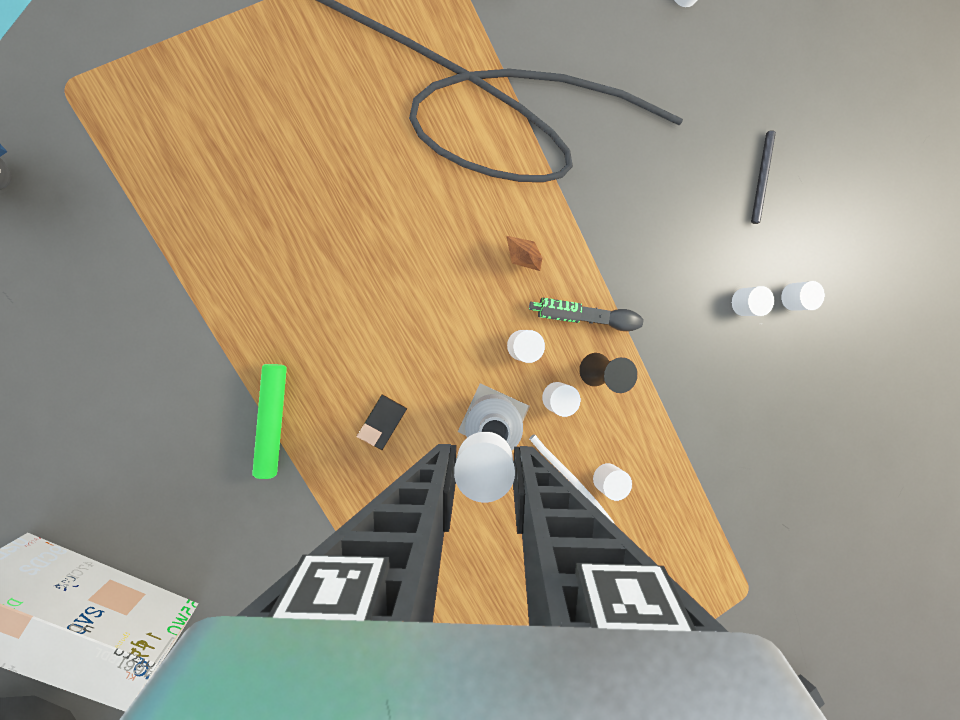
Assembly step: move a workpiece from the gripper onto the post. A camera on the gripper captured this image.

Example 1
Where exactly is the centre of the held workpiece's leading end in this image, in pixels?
(485, 458)
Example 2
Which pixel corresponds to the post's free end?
(494, 433)
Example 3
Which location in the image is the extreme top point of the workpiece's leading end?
(485, 431)
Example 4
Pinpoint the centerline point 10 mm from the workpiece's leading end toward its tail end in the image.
(484, 467)
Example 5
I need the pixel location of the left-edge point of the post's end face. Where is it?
(478, 433)
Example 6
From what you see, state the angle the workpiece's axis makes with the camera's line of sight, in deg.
16
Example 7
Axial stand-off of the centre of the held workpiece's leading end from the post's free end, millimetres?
Hard to tell from nearly end-on: about 47 to 71 mm. A look from the side would help.
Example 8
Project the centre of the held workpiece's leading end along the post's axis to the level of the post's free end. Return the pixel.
(485, 434)
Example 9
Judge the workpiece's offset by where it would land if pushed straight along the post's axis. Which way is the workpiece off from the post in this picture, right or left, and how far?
Left, 4.6 mm
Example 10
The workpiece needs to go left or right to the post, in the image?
Right
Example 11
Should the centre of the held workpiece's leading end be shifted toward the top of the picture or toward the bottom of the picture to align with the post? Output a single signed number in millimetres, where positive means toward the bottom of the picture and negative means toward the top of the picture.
-0.7
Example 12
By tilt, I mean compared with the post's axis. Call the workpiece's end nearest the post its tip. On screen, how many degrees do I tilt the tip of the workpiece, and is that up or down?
5°, down
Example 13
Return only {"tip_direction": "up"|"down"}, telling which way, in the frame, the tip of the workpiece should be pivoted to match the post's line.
{"tip_direction": "down"}
